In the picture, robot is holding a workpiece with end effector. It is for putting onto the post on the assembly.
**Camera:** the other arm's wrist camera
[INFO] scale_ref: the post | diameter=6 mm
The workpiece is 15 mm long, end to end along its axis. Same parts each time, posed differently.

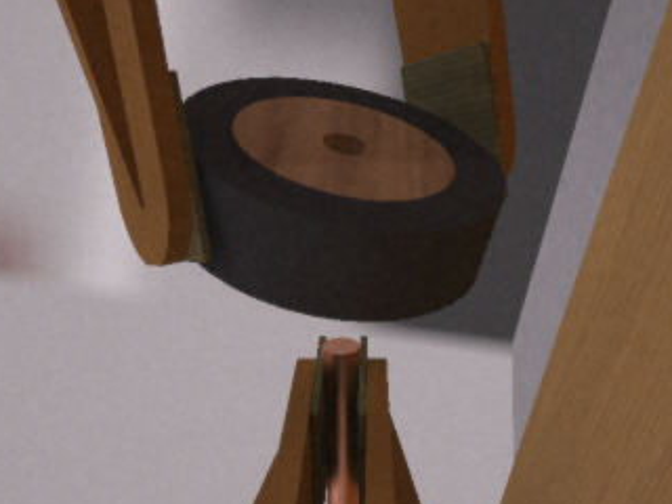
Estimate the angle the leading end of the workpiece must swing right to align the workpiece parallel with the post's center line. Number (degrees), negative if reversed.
12
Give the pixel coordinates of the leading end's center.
(326, 229)
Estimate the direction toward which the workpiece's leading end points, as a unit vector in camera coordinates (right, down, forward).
[-0.22, 0.82, 0.53]

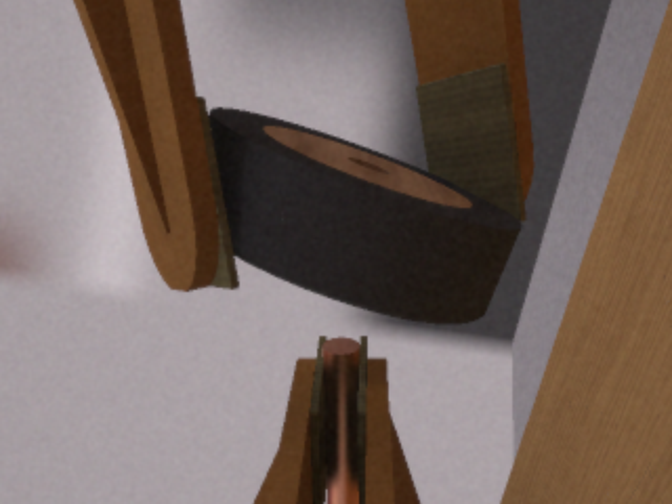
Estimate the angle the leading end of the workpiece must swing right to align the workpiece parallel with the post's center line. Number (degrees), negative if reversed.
21
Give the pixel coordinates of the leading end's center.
(335, 255)
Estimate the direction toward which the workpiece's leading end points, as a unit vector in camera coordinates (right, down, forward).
[-0.35, 0.91, 0.24]

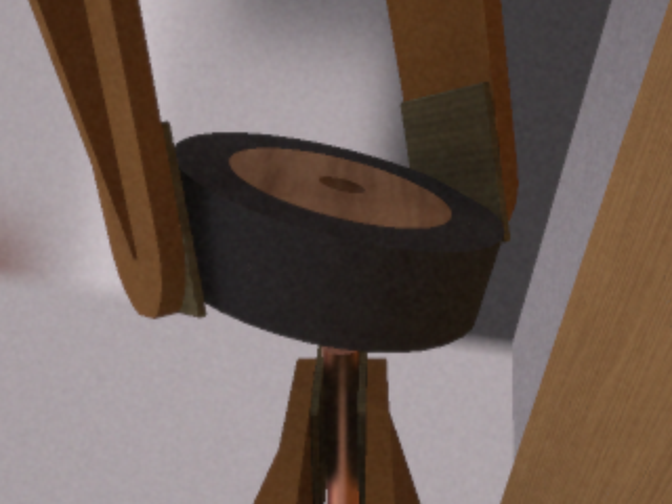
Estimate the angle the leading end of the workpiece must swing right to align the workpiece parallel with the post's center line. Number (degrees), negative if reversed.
14
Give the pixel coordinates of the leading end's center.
(319, 276)
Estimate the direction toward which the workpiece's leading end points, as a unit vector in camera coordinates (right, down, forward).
[-0.25, 0.90, 0.35]

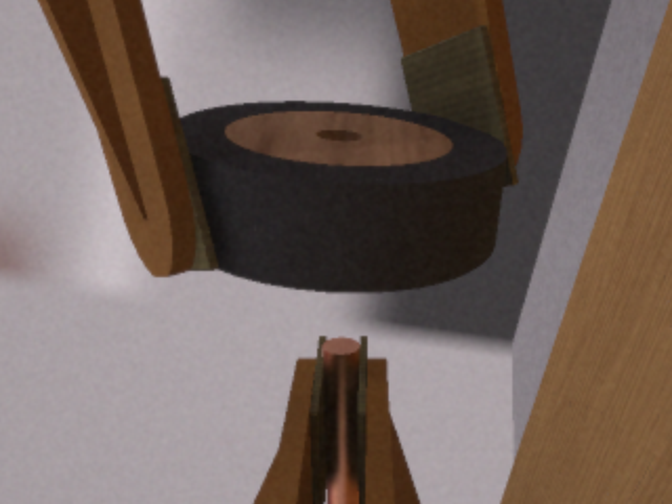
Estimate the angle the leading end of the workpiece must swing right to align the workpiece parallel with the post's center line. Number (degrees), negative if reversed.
4
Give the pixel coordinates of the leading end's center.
(334, 230)
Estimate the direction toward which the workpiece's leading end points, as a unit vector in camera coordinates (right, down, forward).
[-0.07, 0.92, 0.39]

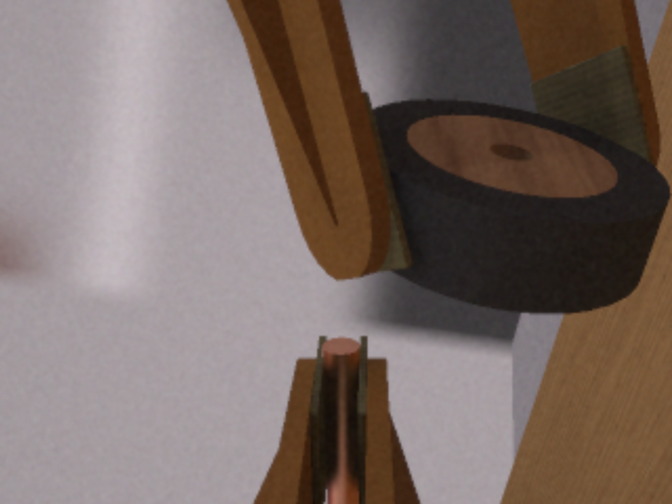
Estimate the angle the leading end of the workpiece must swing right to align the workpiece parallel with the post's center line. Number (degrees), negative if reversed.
9
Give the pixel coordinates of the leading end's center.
(490, 236)
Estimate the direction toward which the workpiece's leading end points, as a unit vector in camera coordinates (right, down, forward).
[-0.16, 0.86, 0.48]
